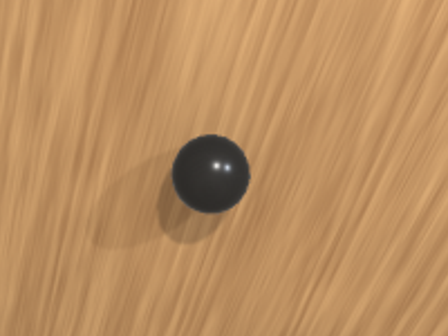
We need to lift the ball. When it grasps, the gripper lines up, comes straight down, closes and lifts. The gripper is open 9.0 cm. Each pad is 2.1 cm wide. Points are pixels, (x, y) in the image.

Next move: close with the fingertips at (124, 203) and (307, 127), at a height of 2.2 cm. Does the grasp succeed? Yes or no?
Yes
